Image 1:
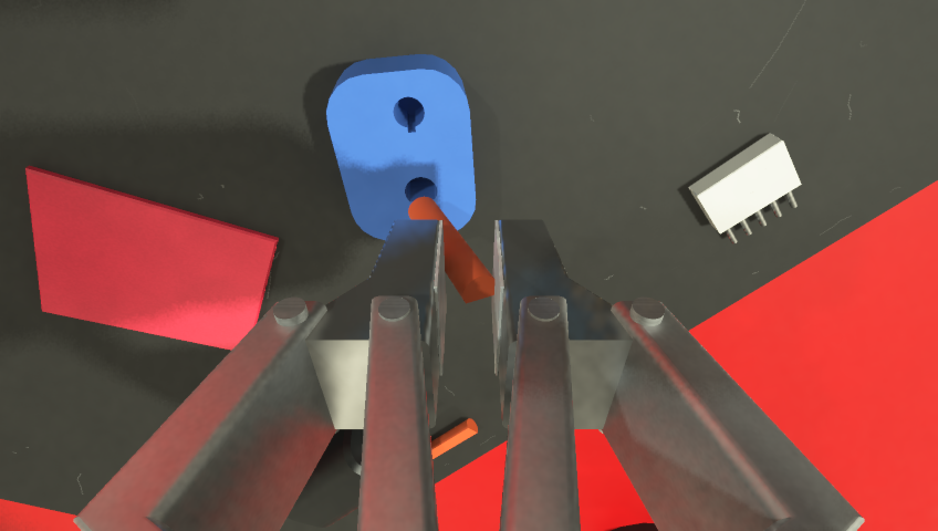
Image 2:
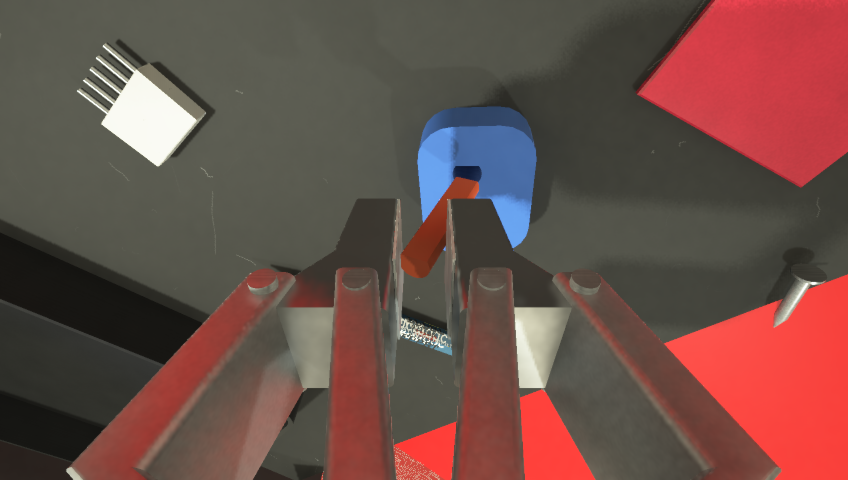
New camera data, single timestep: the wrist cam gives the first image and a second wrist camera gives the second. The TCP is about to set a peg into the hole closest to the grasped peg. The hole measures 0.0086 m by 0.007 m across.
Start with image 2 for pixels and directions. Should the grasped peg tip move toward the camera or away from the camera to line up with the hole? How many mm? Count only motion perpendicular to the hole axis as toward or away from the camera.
away, 1 mm
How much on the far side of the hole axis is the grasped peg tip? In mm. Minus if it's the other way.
-1
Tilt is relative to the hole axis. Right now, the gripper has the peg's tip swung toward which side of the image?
Right
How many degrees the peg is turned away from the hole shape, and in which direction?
4° clockwise
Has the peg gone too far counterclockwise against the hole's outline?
No
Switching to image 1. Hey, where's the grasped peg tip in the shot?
(422, 210)
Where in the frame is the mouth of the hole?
(421, 191)
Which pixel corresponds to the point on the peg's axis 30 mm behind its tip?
(470, 277)
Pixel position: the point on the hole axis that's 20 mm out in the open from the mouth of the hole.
(421, 233)
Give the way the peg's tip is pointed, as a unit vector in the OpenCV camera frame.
[-0.40, -0.55, 0.73]
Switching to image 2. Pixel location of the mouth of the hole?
(467, 174)
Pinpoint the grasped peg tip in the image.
(466, 185)
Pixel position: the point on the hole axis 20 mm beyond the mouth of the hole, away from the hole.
(466, 213)
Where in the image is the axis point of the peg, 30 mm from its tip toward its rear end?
(422, 252)
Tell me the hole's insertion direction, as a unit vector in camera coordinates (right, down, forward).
[0.09, -0.63, 0.77]
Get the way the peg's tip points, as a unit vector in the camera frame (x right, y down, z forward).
[0.40, -0.60, 0.69]
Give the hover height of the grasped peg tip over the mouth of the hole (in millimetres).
8 mm
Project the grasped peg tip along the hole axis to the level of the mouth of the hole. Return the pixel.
(466, 171)
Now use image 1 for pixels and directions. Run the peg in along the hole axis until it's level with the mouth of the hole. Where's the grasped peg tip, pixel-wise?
(422, 194)
